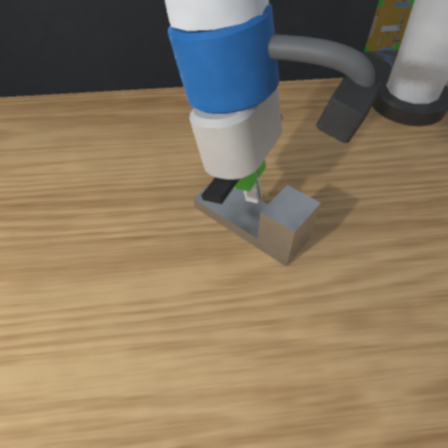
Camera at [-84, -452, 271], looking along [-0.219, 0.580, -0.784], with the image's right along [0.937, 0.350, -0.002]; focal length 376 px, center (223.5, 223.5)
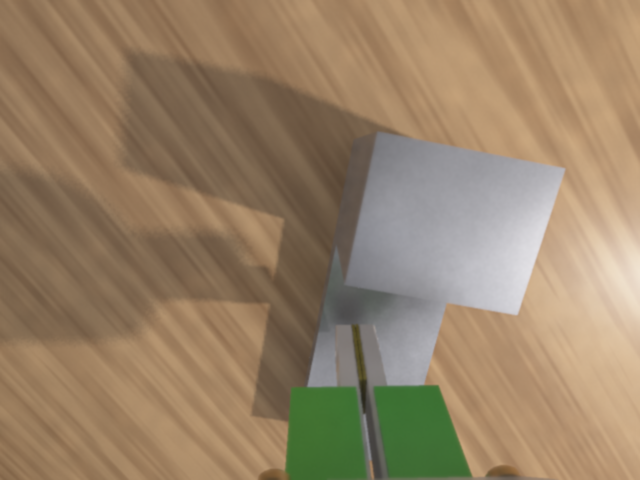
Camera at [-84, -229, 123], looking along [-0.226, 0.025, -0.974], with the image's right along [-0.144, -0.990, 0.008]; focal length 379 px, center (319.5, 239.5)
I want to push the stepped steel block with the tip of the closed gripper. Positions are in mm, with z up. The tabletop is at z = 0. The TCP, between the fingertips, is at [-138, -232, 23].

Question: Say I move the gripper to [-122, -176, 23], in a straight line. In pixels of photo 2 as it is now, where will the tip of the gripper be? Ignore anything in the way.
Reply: [152, 313]

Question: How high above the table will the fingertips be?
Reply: 23 mm

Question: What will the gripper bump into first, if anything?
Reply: Nothing
